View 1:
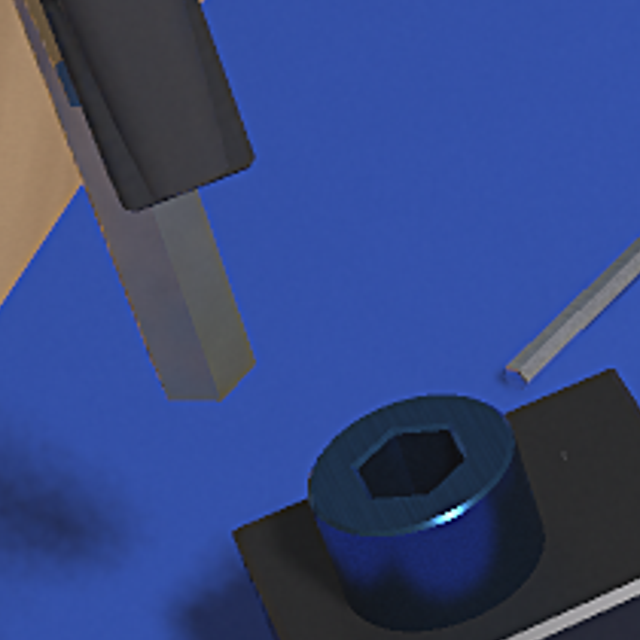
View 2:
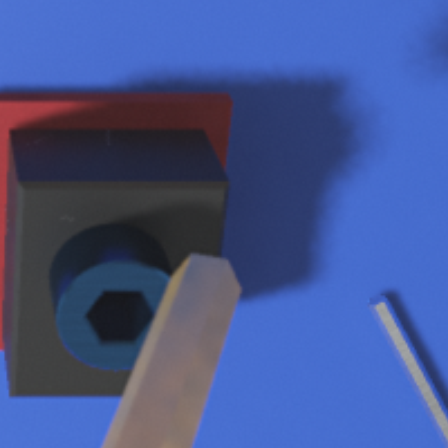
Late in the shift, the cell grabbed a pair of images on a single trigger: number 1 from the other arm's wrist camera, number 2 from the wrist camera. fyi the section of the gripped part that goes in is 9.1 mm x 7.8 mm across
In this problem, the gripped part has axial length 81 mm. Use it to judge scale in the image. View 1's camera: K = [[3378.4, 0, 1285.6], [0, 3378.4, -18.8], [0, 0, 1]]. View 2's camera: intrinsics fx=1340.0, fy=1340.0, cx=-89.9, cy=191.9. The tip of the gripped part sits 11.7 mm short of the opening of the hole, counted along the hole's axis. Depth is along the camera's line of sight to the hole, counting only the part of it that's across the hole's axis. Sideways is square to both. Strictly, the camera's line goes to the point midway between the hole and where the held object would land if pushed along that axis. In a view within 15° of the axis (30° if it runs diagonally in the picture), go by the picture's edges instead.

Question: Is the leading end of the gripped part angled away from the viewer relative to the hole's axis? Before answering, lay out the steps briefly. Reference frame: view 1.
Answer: If it were straight, the gripped part would be seen about 54° from end-on
It's seen about 34° from end-on
Its back end leans 54 - 34 = 20° toward the viewer, so its leading end points away from the viewer
=> yes
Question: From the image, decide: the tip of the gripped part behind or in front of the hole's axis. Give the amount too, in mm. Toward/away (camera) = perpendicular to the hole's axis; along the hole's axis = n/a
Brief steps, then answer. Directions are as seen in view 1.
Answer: View 1: leading end at (204, 365), hole at (410, 460)
View 2: leading end at (207, 280), hole at (120, 317)
Let g be the gap along the axis, d the offset away from view 1's camera, and s the offset to the right in view 1
s ≈ -13.4 mm
In view 1 it looks 13.9 mm out along the axis: 0.79 g + 0.62 d + 0.02 s = 13.9
In view 2 it looks 12.2 mm across the axis (right is positive): 0.94 d - 0.35 s = 12.2
Solving: g = 11.7 mm, d = 8.0 mm
=> behind, 8.0 mm
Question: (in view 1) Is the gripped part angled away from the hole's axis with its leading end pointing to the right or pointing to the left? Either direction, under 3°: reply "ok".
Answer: ok
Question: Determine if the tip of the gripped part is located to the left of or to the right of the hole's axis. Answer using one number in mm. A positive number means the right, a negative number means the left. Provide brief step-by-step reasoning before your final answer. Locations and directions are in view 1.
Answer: Leading end at (204, 365), hole at (410, 460)
Gap along the axis ≈ 11.7 mm
Pushed straight in, it lands at (243, 464)
Its miss has a component of 158.0 px to the left
Scale that way ≈ 11.82 px/mm
Offset = 158.0 / 11.82 = 13.4 mm
=> -13.4
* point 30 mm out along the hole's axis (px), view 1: (317, 193)
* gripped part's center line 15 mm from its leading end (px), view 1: (170, 271)
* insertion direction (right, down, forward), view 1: [0.11, 0.82, 0.56]
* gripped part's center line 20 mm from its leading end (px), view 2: (179, 358)
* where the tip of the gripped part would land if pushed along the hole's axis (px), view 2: (190, 239)
